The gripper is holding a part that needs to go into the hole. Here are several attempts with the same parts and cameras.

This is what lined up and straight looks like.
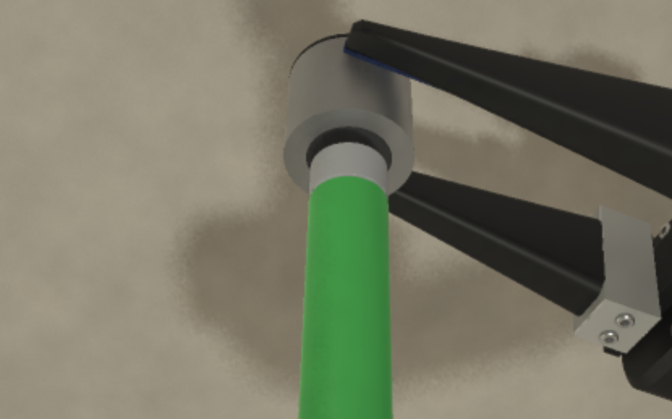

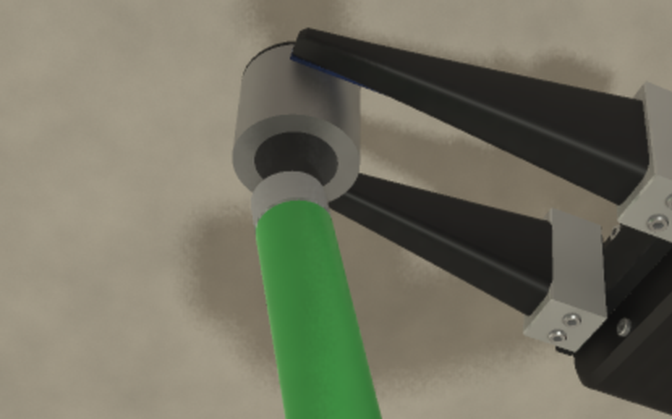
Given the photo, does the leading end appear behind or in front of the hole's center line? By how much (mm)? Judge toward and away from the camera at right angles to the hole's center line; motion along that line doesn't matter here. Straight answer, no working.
behind, 3.2 mm

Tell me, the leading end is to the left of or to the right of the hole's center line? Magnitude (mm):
left, 1.4 mm

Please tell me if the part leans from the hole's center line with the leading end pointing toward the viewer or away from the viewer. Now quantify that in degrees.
away, 7 degrees

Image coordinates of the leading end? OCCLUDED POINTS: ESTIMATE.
(287, 198)

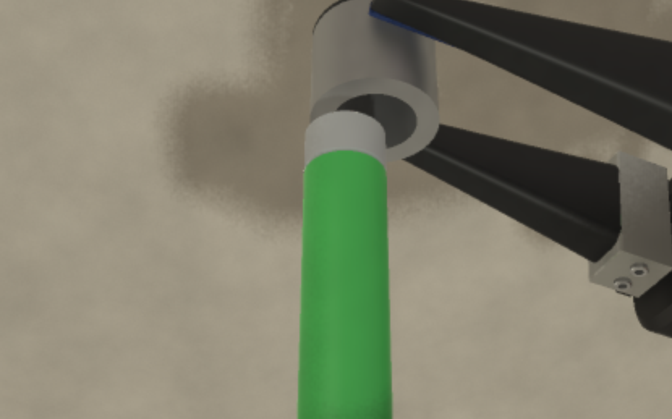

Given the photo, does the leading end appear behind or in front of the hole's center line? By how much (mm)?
in front, 9.2 mm

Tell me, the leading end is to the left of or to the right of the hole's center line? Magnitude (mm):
left, 6.6 mm

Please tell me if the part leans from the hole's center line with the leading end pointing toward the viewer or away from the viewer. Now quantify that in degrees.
0 degrees

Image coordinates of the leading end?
(345, 134)

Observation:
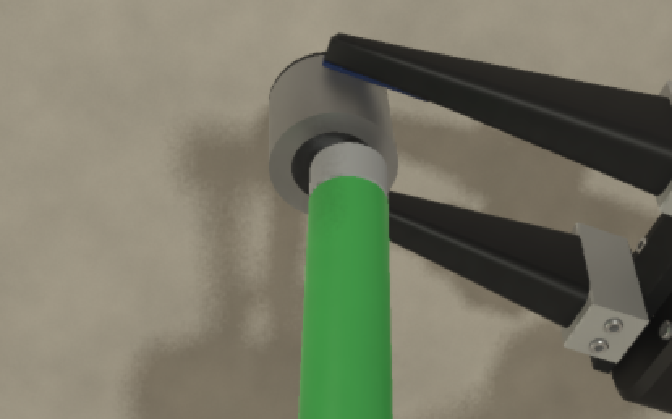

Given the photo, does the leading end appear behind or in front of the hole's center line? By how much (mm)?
in front, 2.5 mm

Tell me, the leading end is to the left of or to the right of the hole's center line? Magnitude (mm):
right, 3.4 mm

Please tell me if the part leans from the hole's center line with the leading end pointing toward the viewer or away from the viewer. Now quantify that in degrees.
toward, 7 degrees

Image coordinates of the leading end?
(348, 168)

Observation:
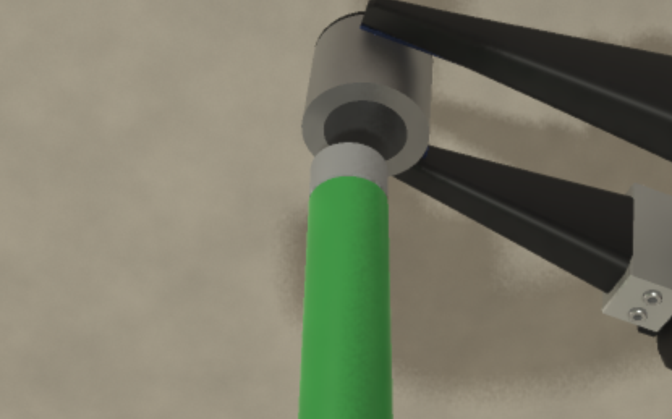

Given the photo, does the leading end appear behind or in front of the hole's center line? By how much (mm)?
behind, 0.7 mm

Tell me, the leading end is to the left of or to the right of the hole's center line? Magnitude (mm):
left, 2.9 mm

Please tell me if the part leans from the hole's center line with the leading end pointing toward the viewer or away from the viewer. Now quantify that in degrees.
away, 1 degree

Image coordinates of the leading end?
(348, 168)

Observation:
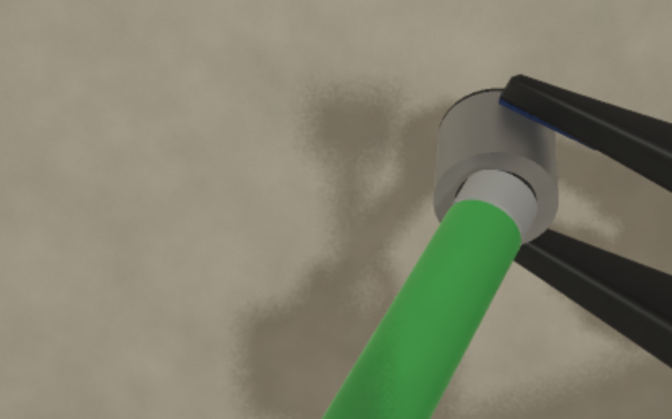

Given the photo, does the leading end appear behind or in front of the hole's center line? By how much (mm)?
in front, 10.7 mm

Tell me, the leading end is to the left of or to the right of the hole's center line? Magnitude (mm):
right, 1.4 mm

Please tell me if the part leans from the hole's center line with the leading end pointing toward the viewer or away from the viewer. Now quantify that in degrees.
toward, 3 degrees

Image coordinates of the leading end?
(501, 197)

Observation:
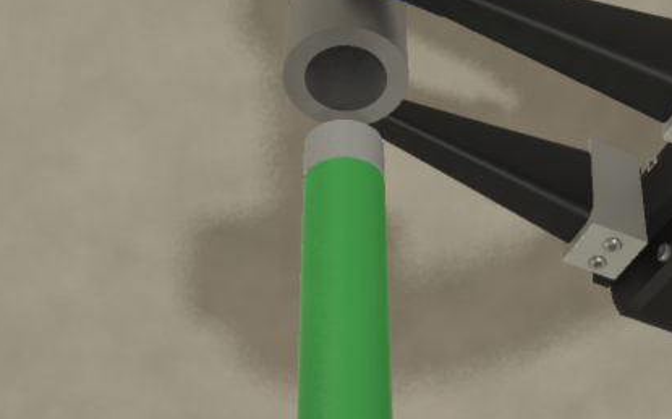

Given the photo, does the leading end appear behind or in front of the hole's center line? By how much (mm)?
in front, 2.3 mm

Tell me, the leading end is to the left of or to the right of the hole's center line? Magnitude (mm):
left, 0.2 mm

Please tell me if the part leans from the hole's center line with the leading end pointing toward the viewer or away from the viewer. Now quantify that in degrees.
toward, 6 degrees

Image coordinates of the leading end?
(344, 143)

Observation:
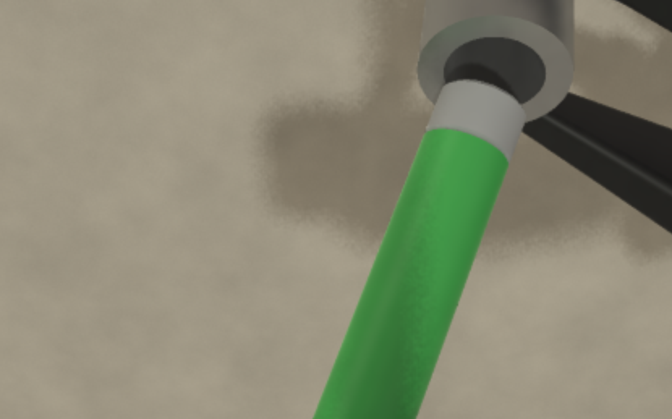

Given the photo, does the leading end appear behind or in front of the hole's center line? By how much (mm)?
behind, 4.4 mm

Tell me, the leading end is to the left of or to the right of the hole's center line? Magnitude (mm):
left, 1.5 mm

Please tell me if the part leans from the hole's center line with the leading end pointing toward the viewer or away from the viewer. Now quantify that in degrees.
toward, 15 degrees

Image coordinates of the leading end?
(484, 101)
